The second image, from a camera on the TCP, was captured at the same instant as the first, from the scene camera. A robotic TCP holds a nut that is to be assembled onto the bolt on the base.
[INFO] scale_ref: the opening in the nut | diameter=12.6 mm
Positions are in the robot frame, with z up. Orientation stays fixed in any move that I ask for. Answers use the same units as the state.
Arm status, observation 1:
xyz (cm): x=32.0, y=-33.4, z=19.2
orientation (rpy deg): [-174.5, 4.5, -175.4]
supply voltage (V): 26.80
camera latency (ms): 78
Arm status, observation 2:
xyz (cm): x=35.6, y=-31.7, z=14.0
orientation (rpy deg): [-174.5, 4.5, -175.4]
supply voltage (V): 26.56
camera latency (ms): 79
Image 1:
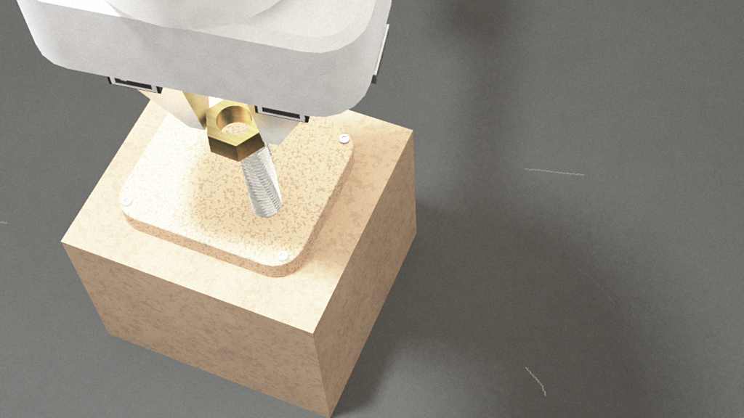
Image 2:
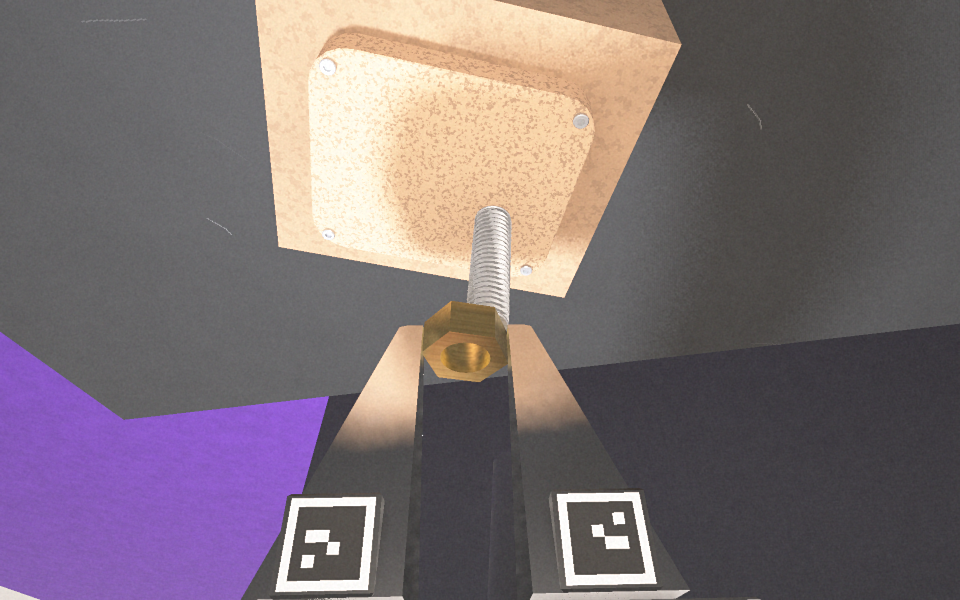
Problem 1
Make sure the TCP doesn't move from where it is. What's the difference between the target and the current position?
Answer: x=0.0, y=0.0, z=0.0
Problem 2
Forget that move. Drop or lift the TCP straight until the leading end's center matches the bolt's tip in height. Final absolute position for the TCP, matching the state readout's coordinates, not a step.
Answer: x=35.6, y=-31.7, z=13.9
